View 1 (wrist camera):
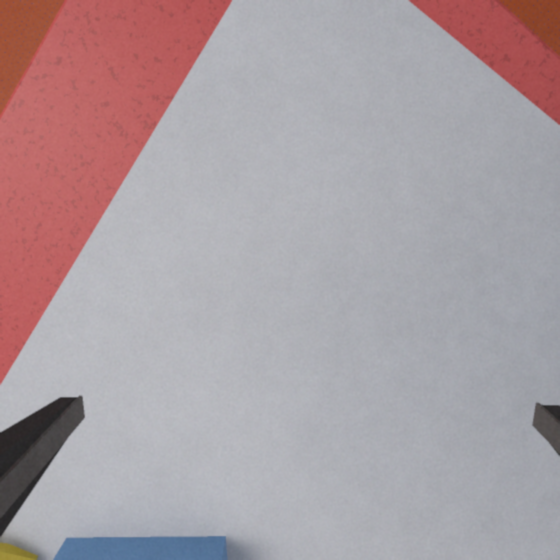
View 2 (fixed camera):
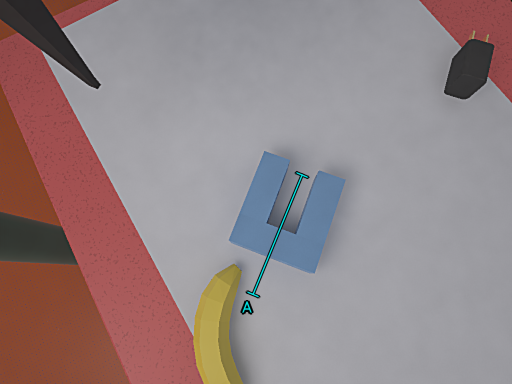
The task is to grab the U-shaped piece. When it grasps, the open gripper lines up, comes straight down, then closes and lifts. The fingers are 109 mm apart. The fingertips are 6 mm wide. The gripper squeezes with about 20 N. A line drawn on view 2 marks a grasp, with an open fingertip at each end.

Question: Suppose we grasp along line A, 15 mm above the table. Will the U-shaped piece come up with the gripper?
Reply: Yes.
